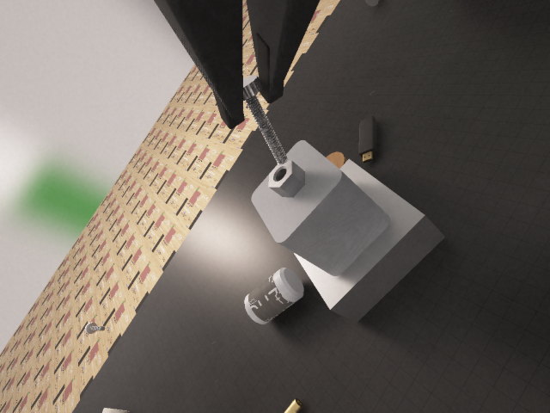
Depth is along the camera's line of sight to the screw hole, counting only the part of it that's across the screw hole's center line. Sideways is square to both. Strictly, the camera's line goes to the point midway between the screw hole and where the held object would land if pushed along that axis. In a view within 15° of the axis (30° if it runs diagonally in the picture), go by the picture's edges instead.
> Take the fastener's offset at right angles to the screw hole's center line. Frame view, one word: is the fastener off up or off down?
up

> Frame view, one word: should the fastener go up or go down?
down

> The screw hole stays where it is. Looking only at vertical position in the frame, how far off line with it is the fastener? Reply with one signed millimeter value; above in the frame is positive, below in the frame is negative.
+5.7 mm

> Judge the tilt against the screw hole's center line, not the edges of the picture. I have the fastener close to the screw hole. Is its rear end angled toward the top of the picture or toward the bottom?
Top

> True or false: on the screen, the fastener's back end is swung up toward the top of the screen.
True

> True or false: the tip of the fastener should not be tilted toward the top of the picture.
False
